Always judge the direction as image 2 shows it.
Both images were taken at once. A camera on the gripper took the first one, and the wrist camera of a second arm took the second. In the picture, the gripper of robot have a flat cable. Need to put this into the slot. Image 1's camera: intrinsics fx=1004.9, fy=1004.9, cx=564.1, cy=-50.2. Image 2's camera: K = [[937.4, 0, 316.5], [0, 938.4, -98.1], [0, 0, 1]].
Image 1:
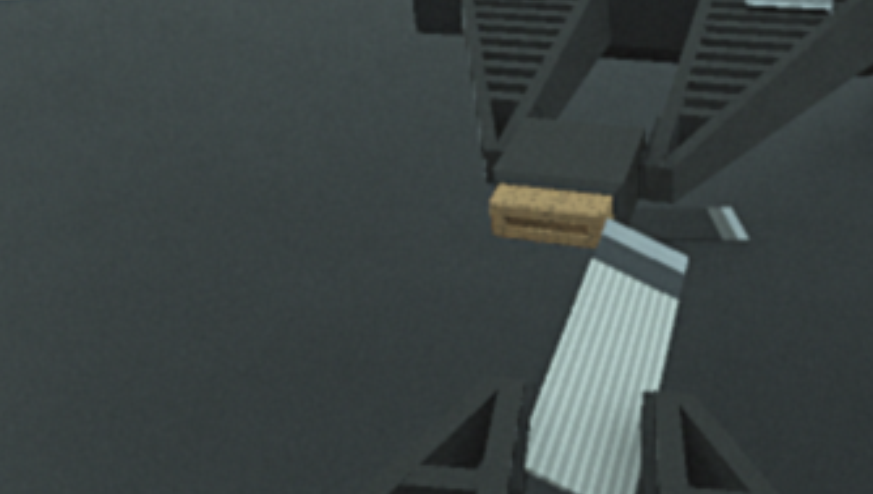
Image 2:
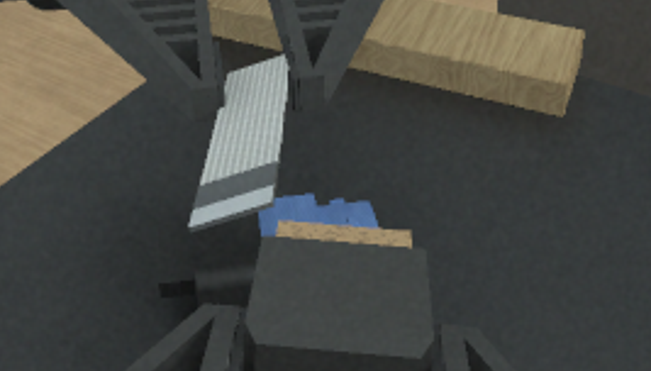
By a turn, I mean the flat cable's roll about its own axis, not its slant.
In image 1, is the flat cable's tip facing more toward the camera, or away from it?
Away
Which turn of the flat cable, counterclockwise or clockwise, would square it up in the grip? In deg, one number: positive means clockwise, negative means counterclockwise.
+19
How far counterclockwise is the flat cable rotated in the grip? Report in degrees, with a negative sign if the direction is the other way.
+19
